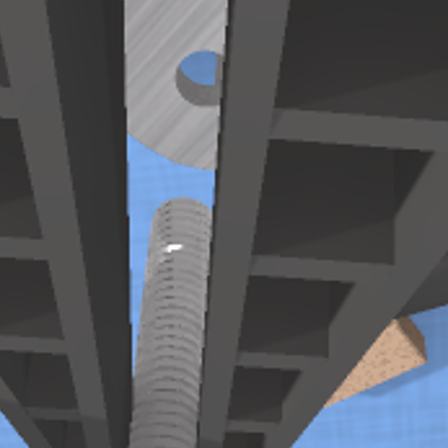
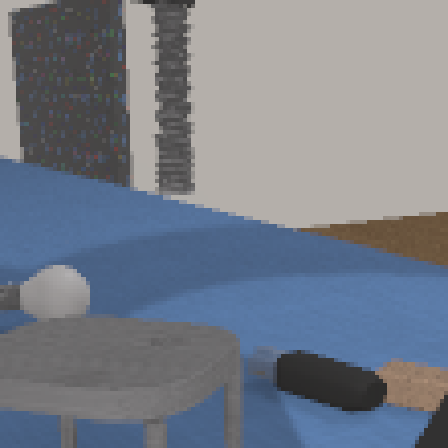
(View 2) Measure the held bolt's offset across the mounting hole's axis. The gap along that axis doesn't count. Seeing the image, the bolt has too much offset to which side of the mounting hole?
The right
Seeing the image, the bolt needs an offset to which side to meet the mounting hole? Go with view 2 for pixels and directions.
The left
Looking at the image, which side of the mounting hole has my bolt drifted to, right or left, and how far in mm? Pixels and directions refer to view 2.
Right, 2.8 mm
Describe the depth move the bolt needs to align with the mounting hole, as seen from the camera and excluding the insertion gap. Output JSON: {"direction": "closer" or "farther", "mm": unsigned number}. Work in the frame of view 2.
{"direction": "farther", "mm": 1.1}
